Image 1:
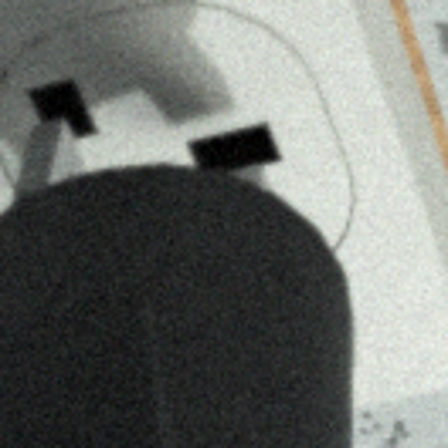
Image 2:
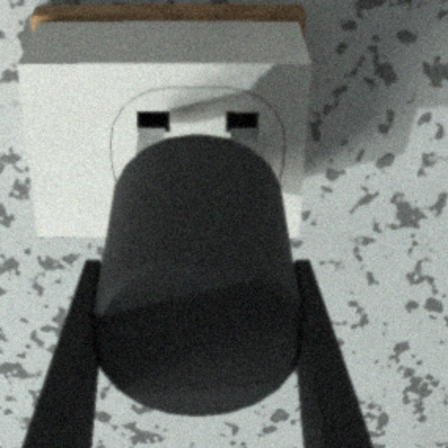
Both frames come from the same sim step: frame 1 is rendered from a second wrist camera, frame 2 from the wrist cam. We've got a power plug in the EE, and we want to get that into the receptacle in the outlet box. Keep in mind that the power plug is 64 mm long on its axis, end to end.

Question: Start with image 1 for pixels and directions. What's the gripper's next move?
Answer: It's lined up and straight, so push it straight in.
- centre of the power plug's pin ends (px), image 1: [171, 197]
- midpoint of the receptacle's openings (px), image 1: [173, 166]
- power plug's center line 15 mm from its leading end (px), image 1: [159, 283]
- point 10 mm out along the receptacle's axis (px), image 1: [166, 219]
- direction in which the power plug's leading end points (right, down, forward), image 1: [0.10, -0.58, 0.81]
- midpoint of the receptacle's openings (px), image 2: [197, 155]
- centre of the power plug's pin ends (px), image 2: [197, 168]
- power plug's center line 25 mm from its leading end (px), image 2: [197, 226]
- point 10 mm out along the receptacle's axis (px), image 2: [197, 175]
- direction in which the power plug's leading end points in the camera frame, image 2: [0.00, -0.47, 0.88]
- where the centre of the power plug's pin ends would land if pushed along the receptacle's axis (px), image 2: [197, 156]
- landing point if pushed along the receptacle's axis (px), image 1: [175, 165]
